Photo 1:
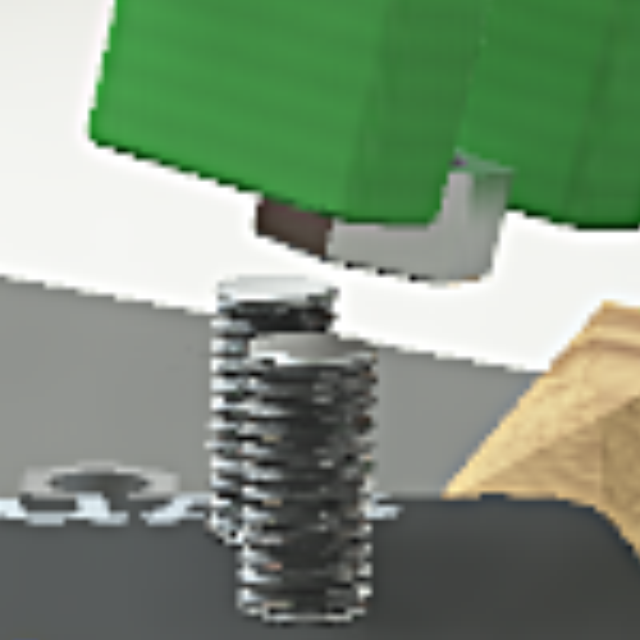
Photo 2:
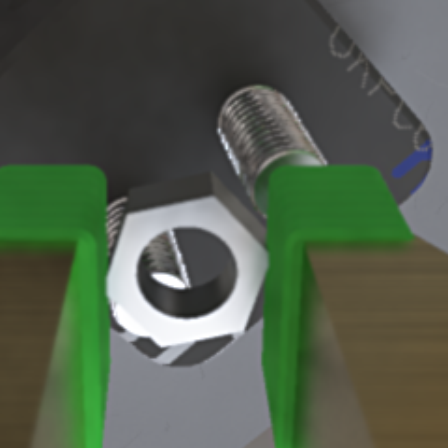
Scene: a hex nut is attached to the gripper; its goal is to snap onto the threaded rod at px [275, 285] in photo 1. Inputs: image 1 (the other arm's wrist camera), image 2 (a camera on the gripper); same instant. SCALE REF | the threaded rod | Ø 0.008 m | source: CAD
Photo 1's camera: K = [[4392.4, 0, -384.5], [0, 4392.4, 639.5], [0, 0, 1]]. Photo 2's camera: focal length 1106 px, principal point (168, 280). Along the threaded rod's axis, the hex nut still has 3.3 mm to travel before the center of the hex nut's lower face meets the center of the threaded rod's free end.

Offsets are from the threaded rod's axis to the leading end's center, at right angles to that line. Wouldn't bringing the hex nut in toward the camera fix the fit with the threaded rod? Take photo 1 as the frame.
No
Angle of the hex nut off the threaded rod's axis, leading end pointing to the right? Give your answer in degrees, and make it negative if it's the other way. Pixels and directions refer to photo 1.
-11
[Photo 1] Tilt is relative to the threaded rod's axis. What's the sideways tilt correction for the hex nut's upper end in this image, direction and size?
Left, 11°
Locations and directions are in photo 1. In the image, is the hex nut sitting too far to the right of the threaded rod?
Yes
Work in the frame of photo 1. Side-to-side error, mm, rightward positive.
6 mm
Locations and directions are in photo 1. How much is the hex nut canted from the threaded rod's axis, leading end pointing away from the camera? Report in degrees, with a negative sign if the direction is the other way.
-3
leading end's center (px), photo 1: (369, 257)
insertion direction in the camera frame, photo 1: [0.01, 0.96, 0.27]
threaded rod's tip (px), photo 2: (153, 305)
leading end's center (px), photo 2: (185, 243)
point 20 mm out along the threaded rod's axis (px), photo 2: (187, 437)
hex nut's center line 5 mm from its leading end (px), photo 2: (186, 265)
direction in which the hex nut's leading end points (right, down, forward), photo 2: [0.00, -0.41, 0.91]
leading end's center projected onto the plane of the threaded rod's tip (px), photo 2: (179, 226)
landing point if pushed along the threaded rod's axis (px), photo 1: (367, 310)
